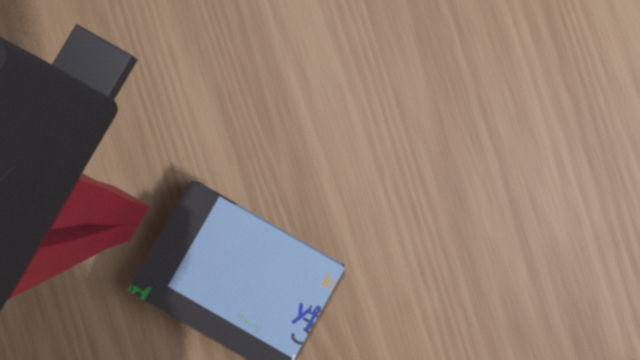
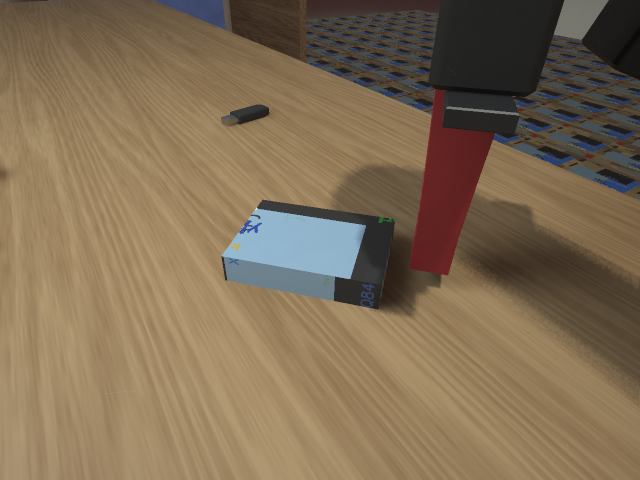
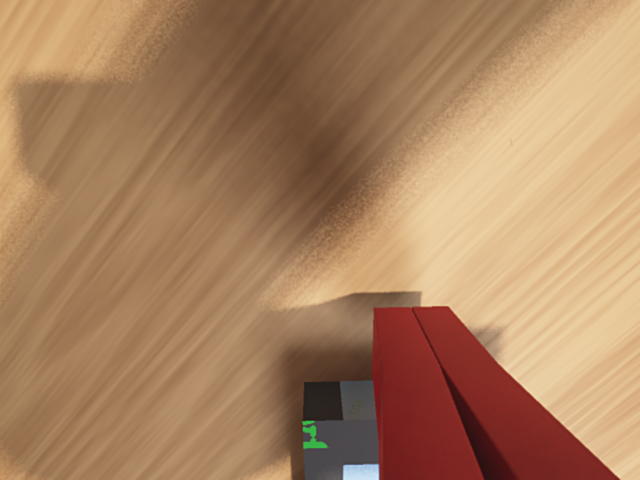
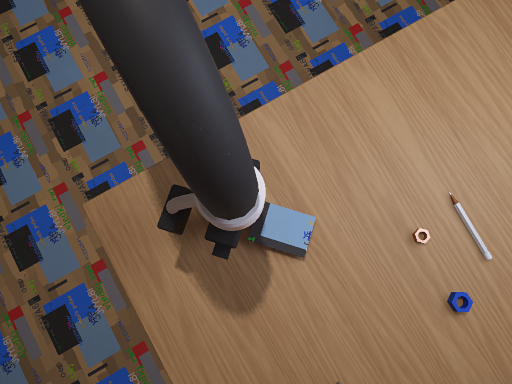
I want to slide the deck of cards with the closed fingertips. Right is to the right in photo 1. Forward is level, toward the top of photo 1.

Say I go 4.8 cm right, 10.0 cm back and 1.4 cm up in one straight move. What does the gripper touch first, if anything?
The deck of cards
